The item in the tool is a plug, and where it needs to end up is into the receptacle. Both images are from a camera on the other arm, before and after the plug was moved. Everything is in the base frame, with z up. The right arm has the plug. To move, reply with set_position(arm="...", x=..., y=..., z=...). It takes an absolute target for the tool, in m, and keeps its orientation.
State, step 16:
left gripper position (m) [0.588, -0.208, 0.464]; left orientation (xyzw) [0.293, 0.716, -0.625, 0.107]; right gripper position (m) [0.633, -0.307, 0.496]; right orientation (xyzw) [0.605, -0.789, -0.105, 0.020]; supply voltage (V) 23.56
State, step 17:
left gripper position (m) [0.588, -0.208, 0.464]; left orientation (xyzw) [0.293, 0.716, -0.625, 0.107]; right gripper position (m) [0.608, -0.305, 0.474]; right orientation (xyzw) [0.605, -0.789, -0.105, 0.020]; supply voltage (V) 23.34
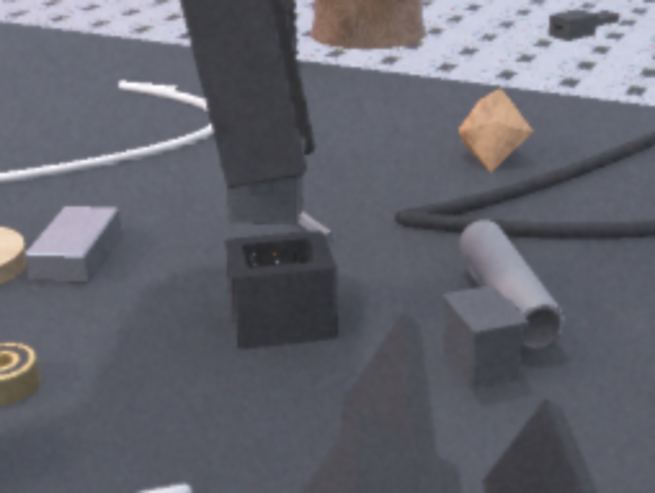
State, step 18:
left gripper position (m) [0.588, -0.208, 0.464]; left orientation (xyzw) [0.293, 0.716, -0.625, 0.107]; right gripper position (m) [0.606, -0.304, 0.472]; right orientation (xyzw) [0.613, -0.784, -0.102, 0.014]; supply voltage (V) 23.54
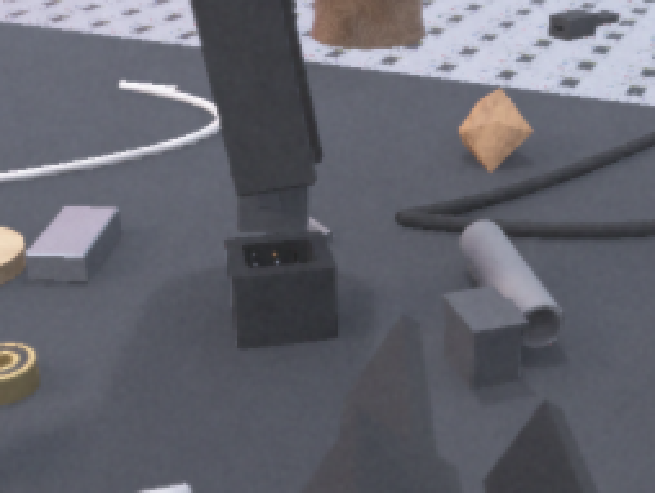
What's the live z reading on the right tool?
0.472 m
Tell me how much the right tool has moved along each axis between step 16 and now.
[-0.027, 0.003, -0.024]
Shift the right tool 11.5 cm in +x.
set_position(arm="right", x=0.721, y=-0.304, z=0.472)
